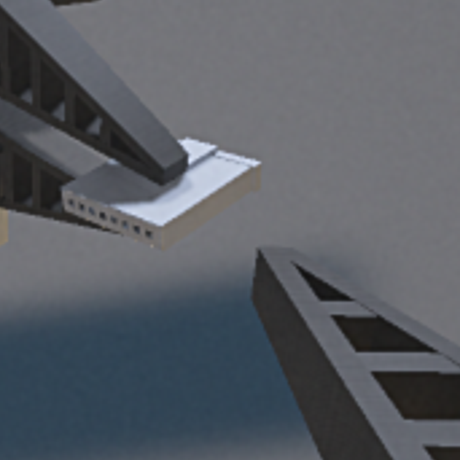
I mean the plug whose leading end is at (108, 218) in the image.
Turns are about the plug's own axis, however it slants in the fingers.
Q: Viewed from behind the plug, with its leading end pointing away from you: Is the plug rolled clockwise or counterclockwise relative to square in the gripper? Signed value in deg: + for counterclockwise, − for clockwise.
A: -13
